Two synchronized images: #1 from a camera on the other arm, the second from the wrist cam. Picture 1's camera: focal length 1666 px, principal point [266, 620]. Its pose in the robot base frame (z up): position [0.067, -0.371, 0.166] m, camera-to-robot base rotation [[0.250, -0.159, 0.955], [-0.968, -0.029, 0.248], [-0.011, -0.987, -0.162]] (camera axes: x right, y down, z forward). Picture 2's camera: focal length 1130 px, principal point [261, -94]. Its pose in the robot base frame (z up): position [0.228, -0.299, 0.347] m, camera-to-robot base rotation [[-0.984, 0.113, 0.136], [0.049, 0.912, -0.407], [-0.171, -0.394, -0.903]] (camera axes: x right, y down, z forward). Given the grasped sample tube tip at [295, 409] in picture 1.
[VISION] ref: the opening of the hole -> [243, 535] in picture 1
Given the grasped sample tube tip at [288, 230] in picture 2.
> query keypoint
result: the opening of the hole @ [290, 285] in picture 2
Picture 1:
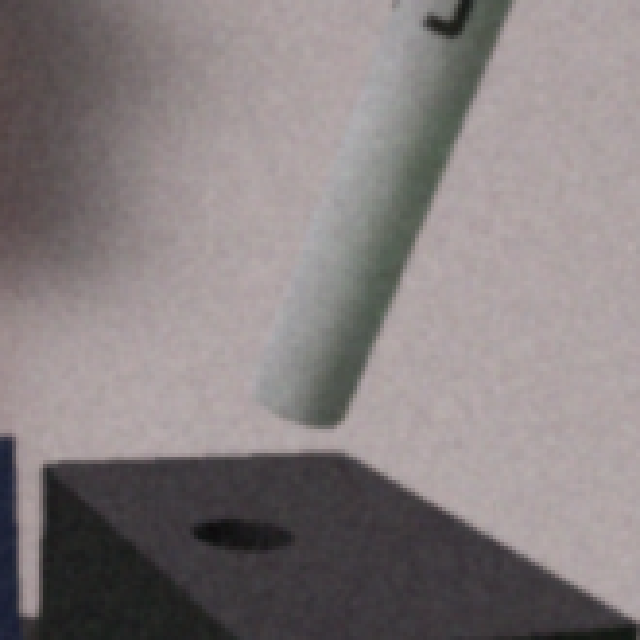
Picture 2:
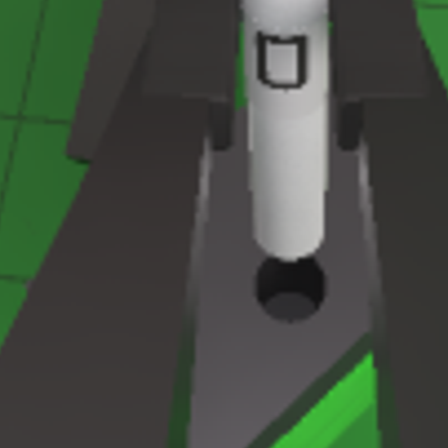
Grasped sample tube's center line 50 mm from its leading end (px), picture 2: [285, 25]
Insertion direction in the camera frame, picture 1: [-0.07, 0.94, 0.34]
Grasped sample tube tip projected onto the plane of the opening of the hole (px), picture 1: [284, 541]
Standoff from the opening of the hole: 15.7 mm
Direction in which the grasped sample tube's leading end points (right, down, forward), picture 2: [0.03, 0.74, 0.67]
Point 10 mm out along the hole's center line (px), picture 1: [249, 452]
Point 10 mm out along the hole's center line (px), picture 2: [290, 271]
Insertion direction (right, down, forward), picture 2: [0.02, 0.52, 0.85]
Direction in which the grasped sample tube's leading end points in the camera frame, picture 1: [-0.35, 0.85, 0.39]
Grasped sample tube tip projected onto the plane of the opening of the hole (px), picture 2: [288, 255]
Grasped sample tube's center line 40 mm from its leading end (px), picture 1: [428, 65]

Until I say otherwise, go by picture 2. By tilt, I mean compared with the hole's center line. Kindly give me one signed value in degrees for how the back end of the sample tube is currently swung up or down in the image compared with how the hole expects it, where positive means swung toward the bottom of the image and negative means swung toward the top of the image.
-17°

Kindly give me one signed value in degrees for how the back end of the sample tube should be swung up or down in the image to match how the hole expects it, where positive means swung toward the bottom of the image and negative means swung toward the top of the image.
+17°

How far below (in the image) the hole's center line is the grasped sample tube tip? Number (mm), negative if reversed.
-5.1

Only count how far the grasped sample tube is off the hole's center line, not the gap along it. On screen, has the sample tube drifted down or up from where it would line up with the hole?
Up

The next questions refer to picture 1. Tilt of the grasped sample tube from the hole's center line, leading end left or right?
Left

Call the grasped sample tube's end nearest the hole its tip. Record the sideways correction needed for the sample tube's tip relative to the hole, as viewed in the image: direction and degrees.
Right, 16°
